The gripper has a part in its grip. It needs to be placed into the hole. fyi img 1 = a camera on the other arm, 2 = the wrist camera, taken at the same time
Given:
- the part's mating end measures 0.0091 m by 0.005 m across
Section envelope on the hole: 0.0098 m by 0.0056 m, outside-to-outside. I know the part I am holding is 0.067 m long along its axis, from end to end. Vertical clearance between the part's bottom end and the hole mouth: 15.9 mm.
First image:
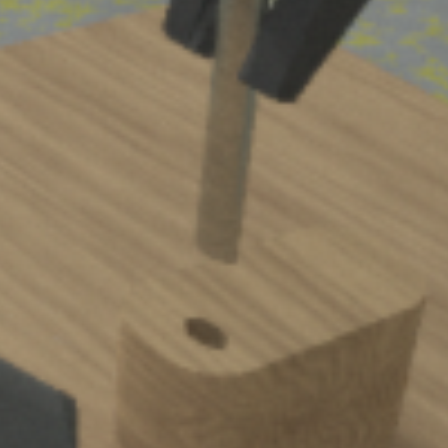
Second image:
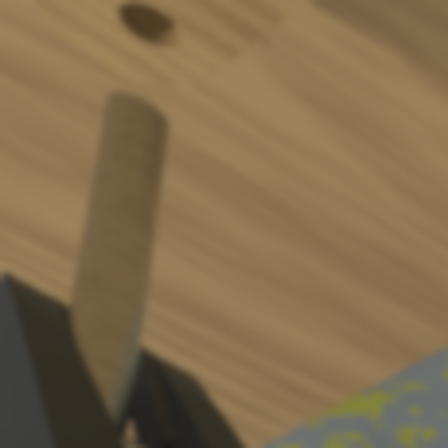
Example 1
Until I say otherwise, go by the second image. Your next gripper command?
It's lined up and straight, so slide it straight in.
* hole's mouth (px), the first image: (206, 332)
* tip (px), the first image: (215, 249)
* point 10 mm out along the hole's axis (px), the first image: (212, 281)
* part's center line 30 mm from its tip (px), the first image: (235, 74)
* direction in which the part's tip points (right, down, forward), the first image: [-0.06, 0.77, 0.64]
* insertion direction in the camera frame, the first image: [-0.06, 0.77, 0.64]
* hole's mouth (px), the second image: (150, 25)
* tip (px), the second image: (137, 112)
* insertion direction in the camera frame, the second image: [0.22, -0.78, 0.59]
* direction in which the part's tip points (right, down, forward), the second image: [0.22, -0.78, 0.59]
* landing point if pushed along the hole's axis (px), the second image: (150, 25)
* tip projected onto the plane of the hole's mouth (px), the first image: (206, 332)
